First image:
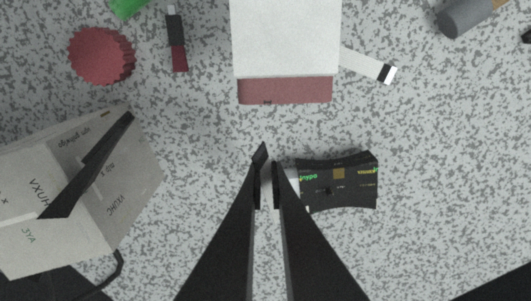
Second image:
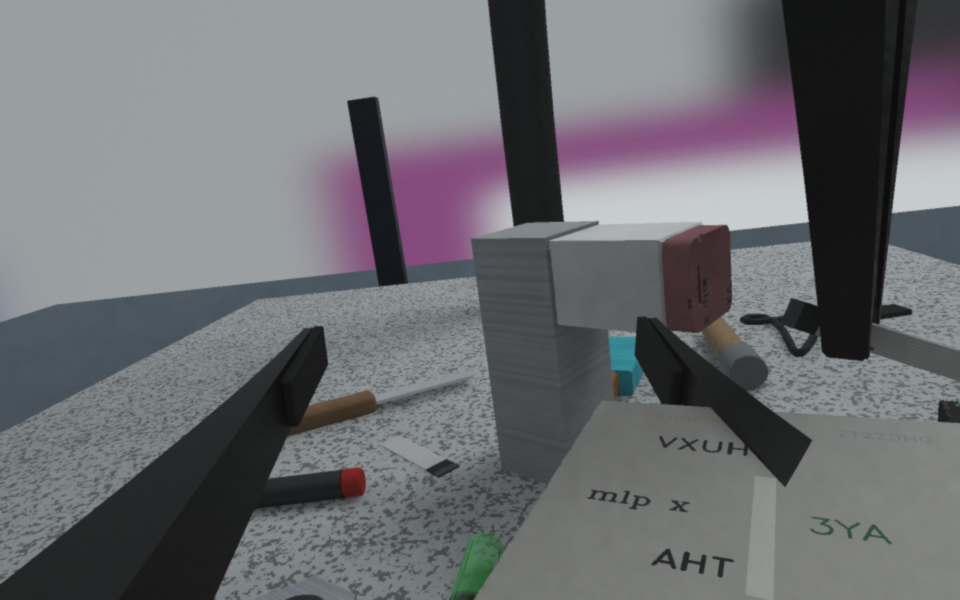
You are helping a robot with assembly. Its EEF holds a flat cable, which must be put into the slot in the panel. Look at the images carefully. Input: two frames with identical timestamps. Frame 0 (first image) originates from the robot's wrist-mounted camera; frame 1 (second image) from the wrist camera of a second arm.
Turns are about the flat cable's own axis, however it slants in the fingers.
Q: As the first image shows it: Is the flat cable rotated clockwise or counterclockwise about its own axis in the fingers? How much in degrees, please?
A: clockwise, 28 degrees

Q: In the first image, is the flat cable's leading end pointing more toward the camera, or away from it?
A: toward

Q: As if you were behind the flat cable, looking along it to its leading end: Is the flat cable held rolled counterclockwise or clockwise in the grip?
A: counterclockwise

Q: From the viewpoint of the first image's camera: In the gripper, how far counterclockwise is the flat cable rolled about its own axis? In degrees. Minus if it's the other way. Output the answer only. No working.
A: -28

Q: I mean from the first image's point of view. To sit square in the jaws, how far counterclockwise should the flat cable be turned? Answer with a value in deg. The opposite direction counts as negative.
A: 28
